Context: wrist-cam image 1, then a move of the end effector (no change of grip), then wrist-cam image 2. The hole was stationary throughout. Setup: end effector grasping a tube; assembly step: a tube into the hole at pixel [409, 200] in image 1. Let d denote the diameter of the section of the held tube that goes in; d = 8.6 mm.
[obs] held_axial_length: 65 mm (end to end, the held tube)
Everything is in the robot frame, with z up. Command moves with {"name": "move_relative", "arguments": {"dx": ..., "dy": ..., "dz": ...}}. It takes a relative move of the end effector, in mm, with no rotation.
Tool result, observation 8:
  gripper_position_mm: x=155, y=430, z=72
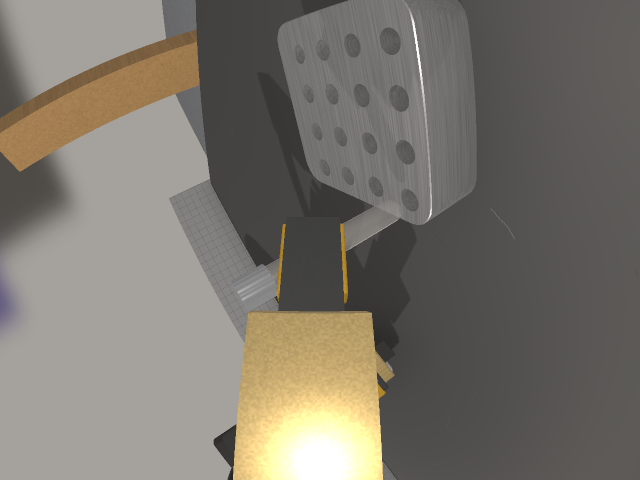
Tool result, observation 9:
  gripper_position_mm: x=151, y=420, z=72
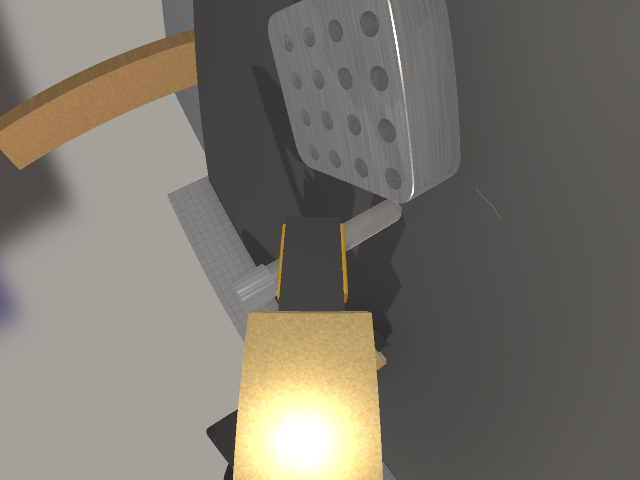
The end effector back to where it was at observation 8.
{"name": "move_relative", "arguments": {"dx": 4, "dy": 10, "dz": 0}}
